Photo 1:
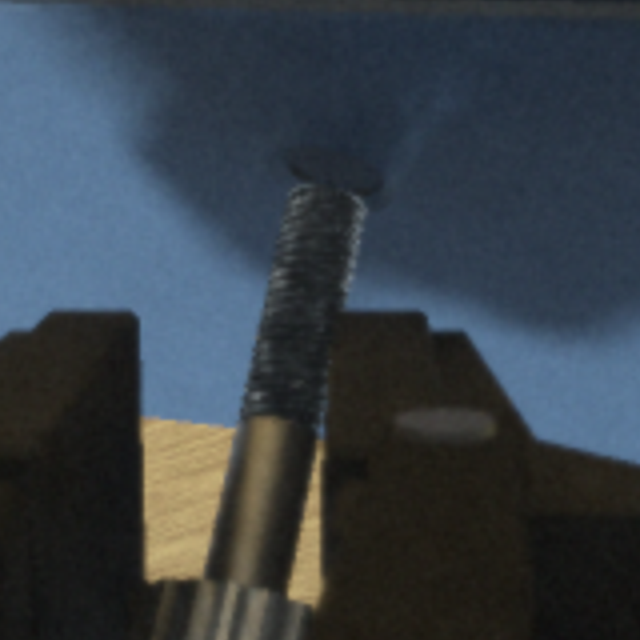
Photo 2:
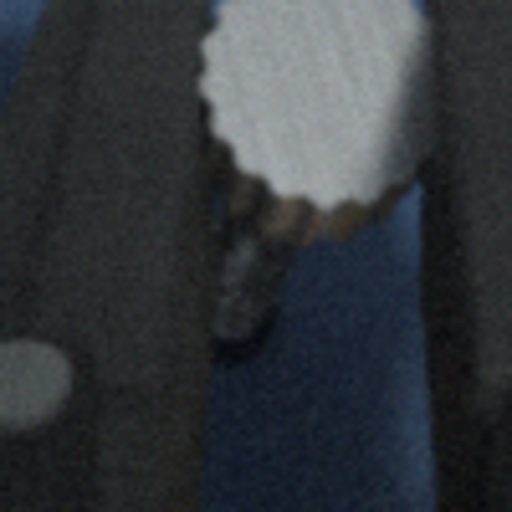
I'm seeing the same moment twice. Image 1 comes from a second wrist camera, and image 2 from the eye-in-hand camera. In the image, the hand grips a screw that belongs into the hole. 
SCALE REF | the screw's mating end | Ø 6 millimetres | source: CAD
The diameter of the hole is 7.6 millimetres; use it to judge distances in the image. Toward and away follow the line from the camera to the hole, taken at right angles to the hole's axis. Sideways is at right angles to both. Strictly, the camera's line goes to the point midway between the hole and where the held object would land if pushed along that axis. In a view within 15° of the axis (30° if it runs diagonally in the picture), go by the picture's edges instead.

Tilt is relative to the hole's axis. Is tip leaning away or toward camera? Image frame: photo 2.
away
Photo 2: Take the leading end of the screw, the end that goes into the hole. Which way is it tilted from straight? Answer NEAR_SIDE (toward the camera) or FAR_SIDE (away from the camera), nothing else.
FAR_SIDE
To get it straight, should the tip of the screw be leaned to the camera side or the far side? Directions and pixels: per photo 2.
Lean it 4° to the camera side.
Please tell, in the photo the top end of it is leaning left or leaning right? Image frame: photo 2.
left
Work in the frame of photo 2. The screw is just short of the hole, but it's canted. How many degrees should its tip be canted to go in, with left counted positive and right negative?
+2°
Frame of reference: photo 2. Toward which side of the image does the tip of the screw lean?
Right
